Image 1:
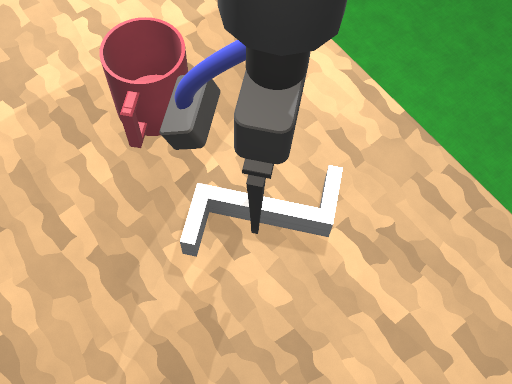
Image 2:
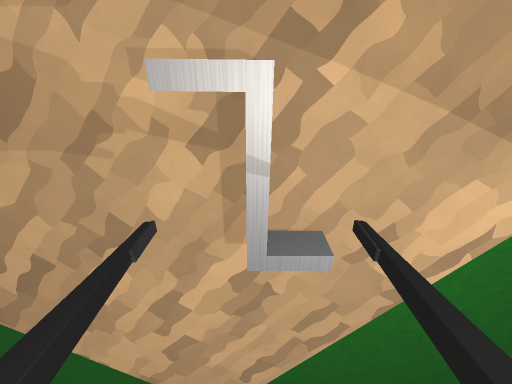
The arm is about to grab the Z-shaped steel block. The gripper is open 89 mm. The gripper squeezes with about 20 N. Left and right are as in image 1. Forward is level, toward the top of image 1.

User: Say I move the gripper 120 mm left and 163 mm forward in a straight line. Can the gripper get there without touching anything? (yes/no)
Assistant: no
